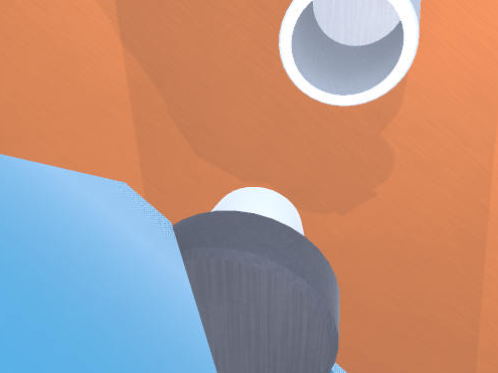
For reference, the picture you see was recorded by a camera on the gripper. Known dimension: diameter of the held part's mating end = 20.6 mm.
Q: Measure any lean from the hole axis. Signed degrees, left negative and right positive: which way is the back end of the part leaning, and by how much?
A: +3°
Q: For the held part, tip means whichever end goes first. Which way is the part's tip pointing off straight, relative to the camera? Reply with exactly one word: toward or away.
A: away
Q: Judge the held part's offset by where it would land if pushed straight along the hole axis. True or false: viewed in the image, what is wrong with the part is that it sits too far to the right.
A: False
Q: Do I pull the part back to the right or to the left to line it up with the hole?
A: right
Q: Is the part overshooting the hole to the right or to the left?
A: left
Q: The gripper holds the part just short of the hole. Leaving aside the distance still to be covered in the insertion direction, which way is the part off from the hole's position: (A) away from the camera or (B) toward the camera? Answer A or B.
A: A
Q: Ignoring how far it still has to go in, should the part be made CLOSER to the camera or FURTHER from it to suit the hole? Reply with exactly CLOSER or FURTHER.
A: CLOSER
